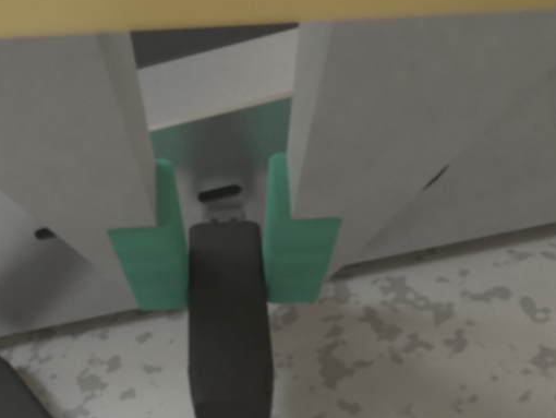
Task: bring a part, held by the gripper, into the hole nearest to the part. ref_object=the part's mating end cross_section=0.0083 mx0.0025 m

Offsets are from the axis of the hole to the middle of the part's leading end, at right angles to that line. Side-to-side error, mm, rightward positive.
0.7 mm
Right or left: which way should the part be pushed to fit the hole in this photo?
It should be pushed to the left.
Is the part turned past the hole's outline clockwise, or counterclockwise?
clockwise
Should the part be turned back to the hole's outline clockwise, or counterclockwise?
counterclockwise
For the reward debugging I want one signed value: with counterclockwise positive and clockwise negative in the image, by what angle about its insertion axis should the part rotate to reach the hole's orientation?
12.5°
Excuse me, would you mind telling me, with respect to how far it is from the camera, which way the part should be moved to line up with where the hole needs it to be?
Nearer the camera
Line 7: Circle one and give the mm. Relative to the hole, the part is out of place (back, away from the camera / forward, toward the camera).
Back, away from the camera, 3.9 mm
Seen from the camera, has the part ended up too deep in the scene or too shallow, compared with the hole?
Too deep
